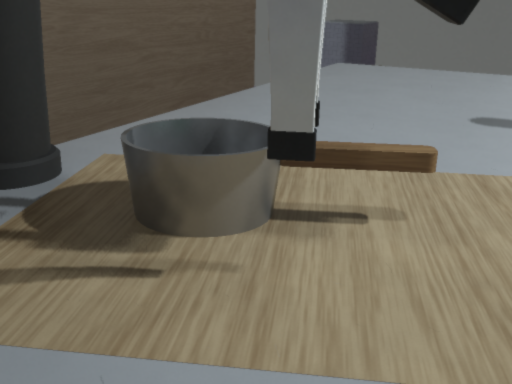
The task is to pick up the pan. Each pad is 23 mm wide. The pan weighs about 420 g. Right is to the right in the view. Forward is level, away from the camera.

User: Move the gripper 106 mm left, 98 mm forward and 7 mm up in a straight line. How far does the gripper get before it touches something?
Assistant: All the way
